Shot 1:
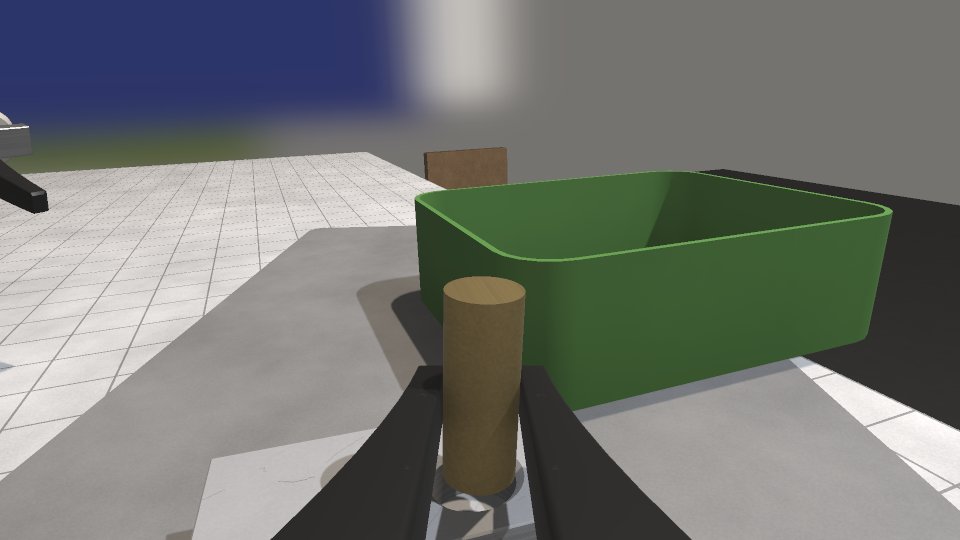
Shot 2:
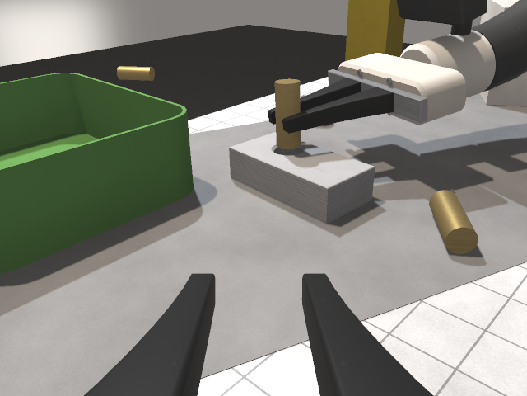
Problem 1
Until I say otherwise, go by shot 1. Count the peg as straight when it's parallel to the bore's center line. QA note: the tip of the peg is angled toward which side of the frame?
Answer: Left
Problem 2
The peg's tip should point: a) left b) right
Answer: b
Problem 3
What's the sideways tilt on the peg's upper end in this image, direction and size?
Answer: Right, 3°
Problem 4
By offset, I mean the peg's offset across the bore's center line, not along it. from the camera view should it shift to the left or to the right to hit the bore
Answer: to the left
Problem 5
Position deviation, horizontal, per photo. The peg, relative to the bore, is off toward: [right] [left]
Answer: Right
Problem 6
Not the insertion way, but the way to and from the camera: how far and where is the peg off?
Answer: 0.9 mm too close to the camera
